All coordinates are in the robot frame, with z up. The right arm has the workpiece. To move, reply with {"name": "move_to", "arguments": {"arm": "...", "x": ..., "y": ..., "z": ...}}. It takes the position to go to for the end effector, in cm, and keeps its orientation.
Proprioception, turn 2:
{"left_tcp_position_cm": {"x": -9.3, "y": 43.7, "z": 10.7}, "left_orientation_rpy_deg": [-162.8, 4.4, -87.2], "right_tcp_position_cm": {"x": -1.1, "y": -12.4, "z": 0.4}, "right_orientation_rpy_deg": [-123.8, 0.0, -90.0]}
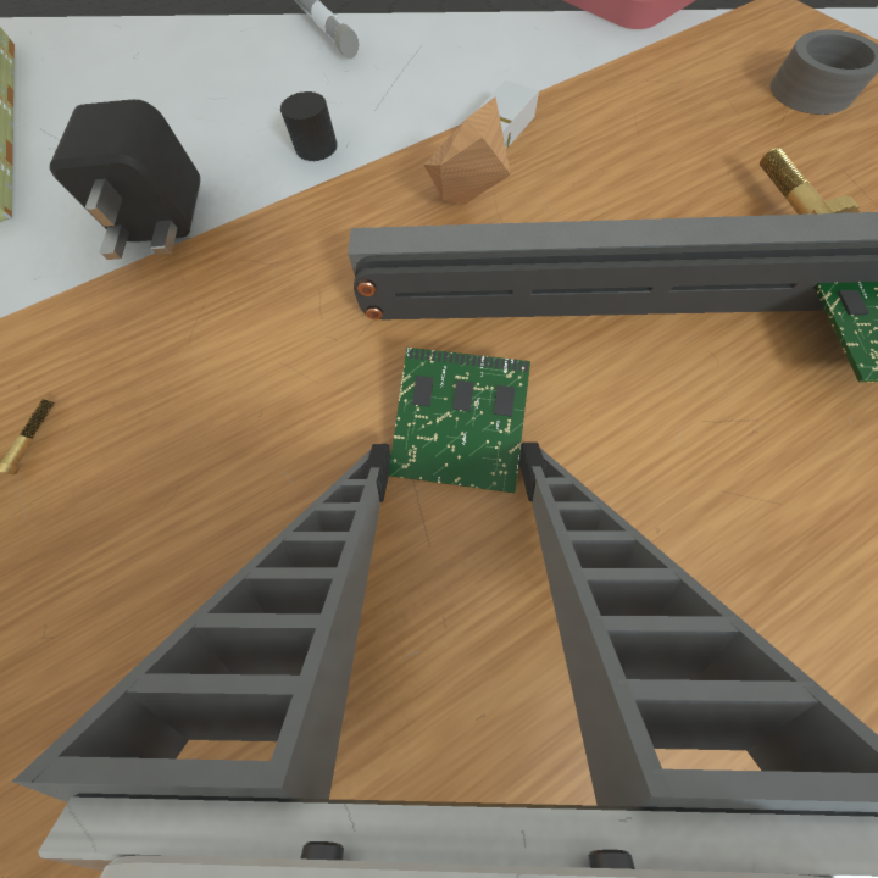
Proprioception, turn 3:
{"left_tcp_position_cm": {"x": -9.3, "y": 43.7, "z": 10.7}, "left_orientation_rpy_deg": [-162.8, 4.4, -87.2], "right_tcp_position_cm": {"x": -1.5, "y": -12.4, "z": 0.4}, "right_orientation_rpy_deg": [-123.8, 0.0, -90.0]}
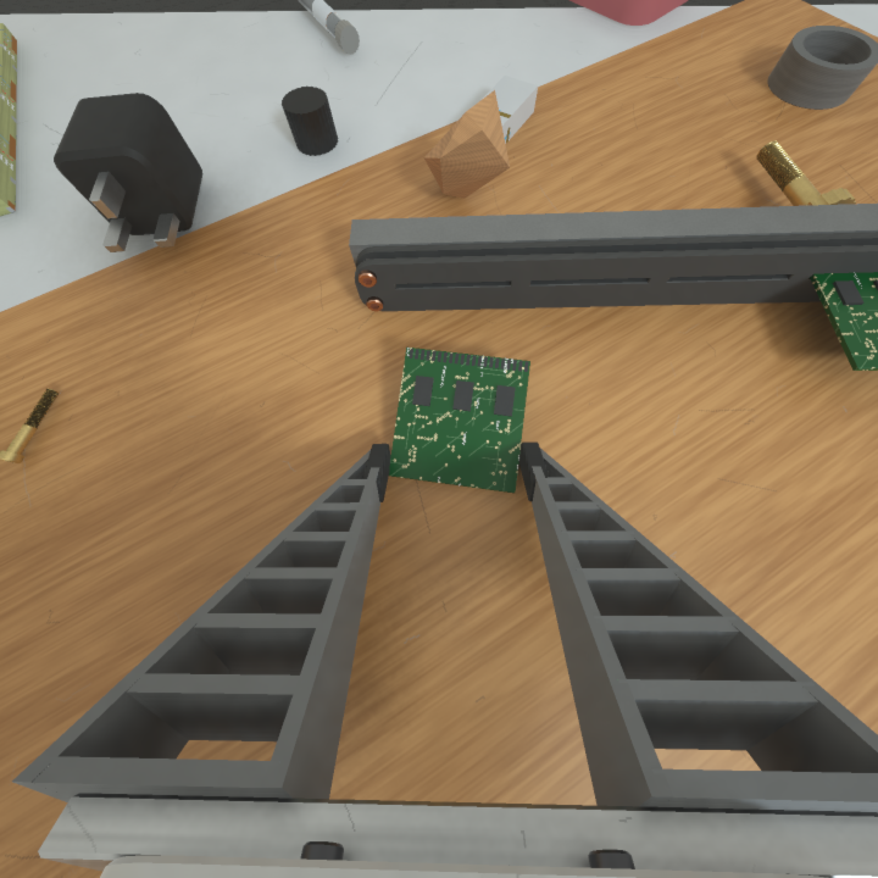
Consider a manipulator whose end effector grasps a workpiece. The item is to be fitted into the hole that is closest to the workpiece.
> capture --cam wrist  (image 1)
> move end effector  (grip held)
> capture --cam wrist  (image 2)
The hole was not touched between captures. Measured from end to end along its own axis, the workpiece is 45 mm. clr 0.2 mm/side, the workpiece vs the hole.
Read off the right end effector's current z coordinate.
0.4

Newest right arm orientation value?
[-123.8, 0.0, -90.0]

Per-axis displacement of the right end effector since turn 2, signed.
{"x": -0.4, "y": 0.0, "z": 0.0}

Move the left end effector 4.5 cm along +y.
{"name": "move_to", "arguments": {"arm": "left", "x": -9.3, "y": 48.2, "z": 10.7}}
